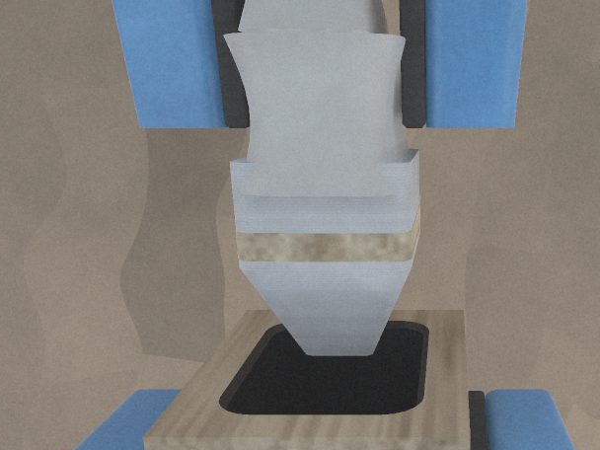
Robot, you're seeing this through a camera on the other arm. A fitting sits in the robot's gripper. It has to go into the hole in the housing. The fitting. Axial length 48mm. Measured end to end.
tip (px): (345, 340)
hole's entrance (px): (336, 360)
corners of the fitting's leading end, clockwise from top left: (320, 327), (381, 327), (372, 355), (304, 355)
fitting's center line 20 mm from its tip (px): (337, 178)
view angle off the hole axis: 68°
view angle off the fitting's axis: 72°
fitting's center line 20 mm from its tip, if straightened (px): (335, 179)
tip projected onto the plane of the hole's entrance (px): (346, 365)
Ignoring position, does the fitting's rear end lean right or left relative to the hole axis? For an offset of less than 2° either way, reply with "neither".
neither
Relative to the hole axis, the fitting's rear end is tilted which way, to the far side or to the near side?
far side
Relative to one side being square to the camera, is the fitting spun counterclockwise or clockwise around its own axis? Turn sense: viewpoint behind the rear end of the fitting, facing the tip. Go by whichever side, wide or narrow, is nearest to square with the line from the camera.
clockwise
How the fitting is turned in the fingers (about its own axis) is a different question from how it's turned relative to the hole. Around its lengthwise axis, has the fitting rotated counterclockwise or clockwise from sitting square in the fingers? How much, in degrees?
0°
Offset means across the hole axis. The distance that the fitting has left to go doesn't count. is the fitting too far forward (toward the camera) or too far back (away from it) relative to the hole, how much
too far forward, 1.8 mm
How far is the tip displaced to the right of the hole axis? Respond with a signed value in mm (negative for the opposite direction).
+1.3
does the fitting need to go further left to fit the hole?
yes
